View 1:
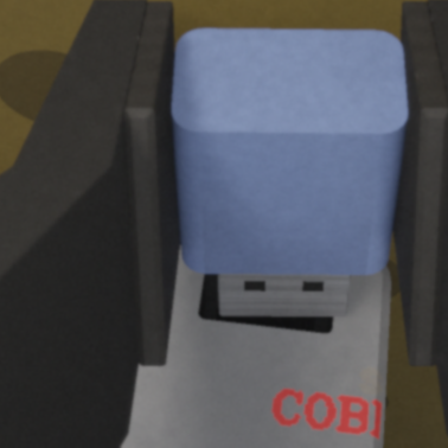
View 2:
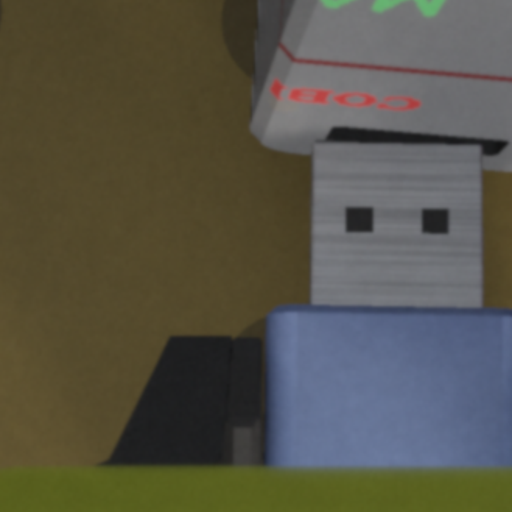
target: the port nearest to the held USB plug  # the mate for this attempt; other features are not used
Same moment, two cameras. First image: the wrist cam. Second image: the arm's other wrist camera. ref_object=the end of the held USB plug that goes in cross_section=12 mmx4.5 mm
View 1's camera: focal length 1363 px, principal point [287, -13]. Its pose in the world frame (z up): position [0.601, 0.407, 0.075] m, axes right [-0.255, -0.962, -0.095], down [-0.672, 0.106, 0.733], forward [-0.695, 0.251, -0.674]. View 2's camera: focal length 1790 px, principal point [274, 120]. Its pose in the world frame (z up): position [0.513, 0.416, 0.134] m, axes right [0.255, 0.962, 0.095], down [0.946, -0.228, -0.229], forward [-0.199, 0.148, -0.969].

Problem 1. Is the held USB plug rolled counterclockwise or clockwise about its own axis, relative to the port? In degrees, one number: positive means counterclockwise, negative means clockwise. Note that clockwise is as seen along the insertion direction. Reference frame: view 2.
6
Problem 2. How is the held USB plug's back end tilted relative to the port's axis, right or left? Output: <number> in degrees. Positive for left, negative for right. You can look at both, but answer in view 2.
-3
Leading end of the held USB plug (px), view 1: [283, 296]
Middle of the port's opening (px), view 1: [267, 301]
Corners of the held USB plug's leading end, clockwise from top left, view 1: [220, 274], [345, 276], [346, 318], [219, 317]
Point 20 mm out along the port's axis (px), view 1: [280, 182]
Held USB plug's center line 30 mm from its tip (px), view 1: [289, 101]
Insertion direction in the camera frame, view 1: [-0.07, 0.67, 0.74]
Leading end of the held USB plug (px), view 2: [395, 147]
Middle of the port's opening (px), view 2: [416, 141]
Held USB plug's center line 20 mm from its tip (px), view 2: [394, 430]
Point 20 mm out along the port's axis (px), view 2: [402, 424]
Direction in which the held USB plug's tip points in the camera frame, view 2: [0.02, -0.97, 0.23]
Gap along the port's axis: 0.4 mm
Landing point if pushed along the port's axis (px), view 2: [395, 141]
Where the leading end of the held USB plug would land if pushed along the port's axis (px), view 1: [282, 298]
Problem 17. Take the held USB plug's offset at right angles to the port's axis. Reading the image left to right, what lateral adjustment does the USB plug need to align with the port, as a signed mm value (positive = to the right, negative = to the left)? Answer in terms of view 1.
-1.4 mm
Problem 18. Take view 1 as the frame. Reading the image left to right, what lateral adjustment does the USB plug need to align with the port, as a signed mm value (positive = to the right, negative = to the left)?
-1.4 mm
